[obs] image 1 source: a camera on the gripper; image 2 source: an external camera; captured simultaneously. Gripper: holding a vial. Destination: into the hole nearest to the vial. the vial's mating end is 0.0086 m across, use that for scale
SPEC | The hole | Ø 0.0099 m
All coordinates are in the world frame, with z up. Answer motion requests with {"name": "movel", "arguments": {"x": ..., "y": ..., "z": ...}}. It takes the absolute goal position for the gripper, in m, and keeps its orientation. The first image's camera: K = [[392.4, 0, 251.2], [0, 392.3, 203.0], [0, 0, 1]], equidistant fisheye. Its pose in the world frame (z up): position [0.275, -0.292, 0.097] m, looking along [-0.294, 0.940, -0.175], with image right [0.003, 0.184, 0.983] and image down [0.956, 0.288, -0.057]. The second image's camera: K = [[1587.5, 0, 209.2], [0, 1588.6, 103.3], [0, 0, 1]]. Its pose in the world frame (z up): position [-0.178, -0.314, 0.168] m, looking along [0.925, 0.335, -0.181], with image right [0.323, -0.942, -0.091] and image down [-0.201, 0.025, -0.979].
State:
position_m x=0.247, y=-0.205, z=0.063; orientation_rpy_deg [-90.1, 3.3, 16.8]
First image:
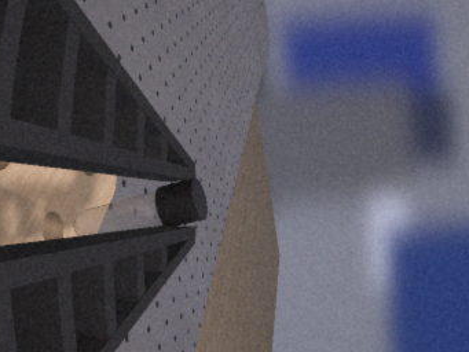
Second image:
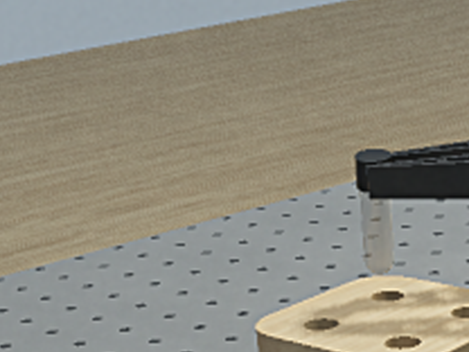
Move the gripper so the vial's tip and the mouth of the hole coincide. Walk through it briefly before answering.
Now at x=0.247, y=-0.205, z=0.063
Move by x=0.000, y=-0.002, z=-0.007
x: 0.247 + 0.000 = 0.247
y: -0.205 - 0.002 = -0.207
z: 0.063 - 0.007 = 0.056
Final answer: {"name": "movel", "arguments": {"x": 0.247, "y": -0.207, "z": 0.056}}
